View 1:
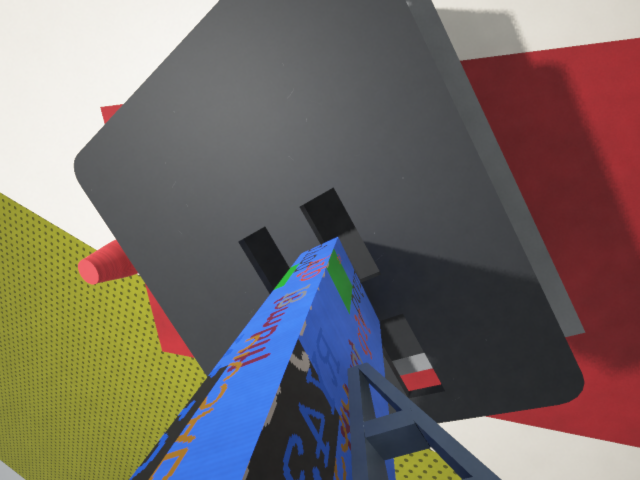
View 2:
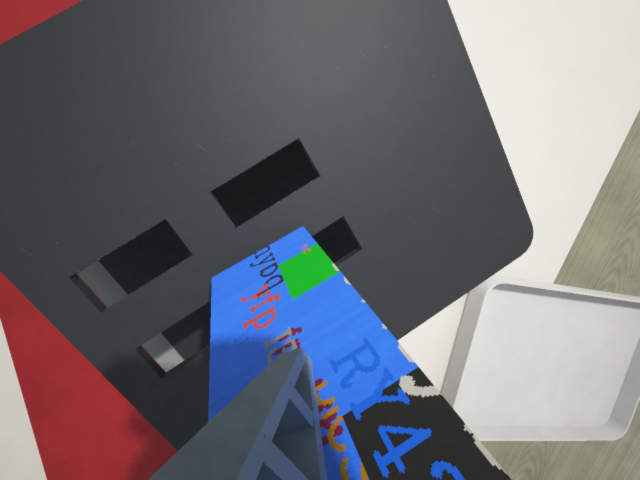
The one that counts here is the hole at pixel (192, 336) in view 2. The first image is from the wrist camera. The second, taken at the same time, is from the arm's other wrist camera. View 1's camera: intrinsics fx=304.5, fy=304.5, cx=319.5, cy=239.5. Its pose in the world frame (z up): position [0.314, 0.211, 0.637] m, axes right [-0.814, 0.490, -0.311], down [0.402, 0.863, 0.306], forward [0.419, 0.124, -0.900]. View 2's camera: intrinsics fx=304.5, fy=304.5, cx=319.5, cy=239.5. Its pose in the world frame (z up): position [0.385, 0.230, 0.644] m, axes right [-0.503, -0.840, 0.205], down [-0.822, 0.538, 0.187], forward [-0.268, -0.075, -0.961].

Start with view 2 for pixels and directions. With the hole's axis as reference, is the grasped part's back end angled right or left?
Right
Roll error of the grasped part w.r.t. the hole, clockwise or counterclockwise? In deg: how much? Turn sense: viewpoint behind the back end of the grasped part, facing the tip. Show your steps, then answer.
Across its tip, its midline runs from [227, 289] to [307, 243]
Matched to the hole, that would run from [228, 291] to [306, 241]
So it's rolled about 3° clockwise
Answer: Clockwise, 3°
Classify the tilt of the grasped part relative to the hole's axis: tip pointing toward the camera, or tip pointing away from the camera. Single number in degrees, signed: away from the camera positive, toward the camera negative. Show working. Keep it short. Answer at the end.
Tip at [268, 266]
50 mm back along its center line: [308, 379]
If it were straight, that would be at [279, 342]
The difference has a component of 36.8 px away from the camera
At about 5.11 px/mm, that's 36.8 / 5.11 = 7.2 mm
Its back end leans asin(7.2 / 50) = 8° that way, so its tip points toward the camera
Answer: -8
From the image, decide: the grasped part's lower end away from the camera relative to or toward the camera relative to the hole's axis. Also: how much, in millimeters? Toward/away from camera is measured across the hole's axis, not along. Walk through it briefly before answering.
View 2: tip at [268, 266], hole at [192, 336]
View 1: tip at [340, 286], hole at [405, 357]
Let g be the gap along the axis, d the offset away from view 2's camera, and s the offset to the right in view 2
s ≈ 19.7 mm
In view 2 it looks -27.2 mm out along the axis: 0.49 g + 0.86 d - 0.15 s = -27.2
In view 1 it looks -23.6 mm across the axis (right is positive): 0.97 d + 0.25 s = -23.6
Solving: g = 2.1 mm, d = -29.4 mm
Answer: Toward, 29.4 mm
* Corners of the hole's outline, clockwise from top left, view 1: [366, 325], [402, 313], [445, 391], [408, 398]
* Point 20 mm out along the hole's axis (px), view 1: [401, 401]
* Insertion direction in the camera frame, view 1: [0.31, -0.31, 0.90]
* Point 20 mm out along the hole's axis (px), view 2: [177, 372]
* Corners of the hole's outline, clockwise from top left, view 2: [134, 349], [222, 293], [246, 324], [162, 379]
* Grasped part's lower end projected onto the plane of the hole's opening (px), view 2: [267, 264]
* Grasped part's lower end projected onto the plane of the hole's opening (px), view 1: [342, 283]
